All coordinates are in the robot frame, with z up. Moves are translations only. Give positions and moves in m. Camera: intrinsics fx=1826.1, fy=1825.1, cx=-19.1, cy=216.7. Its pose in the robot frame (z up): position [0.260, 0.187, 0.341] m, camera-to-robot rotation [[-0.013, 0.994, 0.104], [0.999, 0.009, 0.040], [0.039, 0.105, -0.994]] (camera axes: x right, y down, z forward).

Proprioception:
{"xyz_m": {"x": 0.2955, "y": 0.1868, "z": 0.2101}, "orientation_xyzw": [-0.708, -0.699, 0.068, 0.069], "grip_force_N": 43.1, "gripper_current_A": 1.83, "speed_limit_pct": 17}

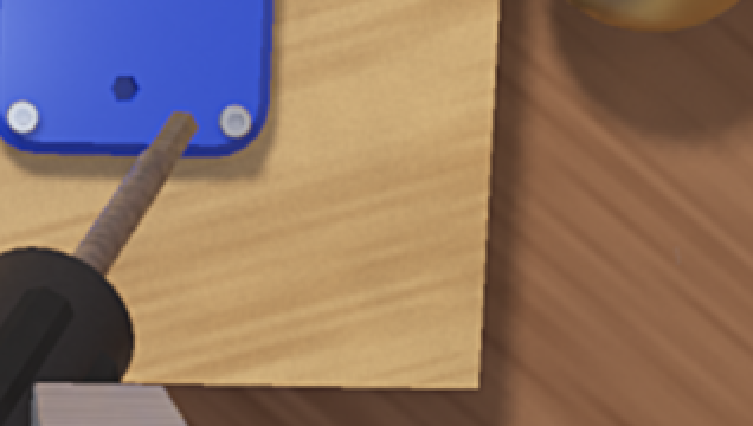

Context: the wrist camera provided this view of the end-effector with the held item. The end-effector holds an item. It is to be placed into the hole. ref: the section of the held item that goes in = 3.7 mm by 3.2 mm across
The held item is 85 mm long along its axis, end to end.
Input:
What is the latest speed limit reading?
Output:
17%
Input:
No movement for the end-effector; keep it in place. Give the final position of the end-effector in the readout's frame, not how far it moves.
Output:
{"x": 0.2955, "y": 0.1868, "z": 0.2101}
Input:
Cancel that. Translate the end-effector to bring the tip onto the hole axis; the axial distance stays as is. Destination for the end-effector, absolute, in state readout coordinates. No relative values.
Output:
{"x": 0.2943, "y": 0.1894, "z": 0.2101}
